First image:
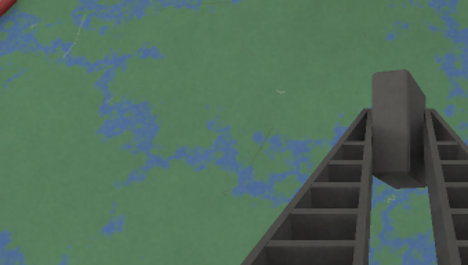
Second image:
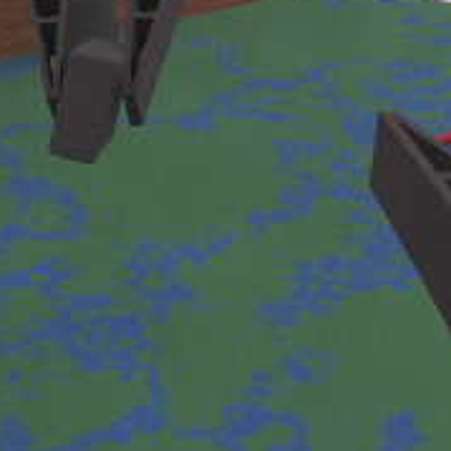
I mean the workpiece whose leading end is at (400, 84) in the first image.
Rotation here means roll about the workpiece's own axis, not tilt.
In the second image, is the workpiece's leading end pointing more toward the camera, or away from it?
Toward

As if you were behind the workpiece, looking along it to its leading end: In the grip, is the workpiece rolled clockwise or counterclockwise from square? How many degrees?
Counterclockwise, 16°

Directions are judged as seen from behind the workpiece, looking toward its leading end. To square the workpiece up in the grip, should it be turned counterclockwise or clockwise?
Clockwise

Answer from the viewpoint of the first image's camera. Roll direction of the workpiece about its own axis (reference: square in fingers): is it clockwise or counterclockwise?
Counterclockwise
